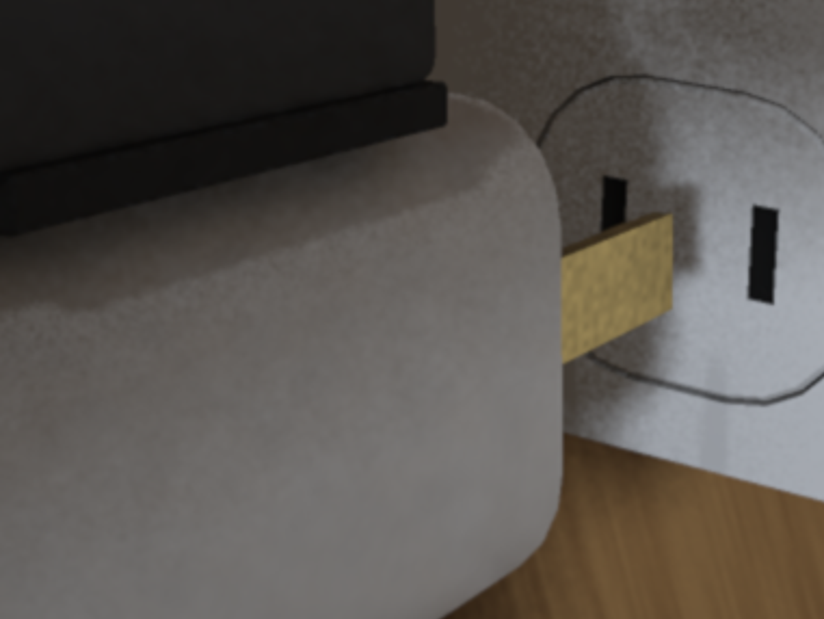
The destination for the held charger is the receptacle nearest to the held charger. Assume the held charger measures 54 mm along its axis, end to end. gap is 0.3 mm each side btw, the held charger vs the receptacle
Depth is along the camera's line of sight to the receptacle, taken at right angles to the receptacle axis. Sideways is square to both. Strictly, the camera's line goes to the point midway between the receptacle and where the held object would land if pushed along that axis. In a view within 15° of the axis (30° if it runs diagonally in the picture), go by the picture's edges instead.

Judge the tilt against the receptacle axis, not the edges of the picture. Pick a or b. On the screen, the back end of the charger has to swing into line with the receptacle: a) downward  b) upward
a
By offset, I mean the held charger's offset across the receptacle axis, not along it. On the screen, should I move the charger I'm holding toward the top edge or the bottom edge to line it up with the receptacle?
bottom
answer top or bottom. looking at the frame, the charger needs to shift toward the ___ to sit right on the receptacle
bottom
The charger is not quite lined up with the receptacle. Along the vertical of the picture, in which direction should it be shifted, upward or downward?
Downward
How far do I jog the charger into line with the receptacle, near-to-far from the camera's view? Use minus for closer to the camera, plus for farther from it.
-1.3 mm
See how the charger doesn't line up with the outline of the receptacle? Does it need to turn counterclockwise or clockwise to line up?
clockwise
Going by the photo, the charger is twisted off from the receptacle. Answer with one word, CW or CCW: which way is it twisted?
CCW
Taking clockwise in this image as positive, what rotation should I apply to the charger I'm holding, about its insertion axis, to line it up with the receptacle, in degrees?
+5.8°
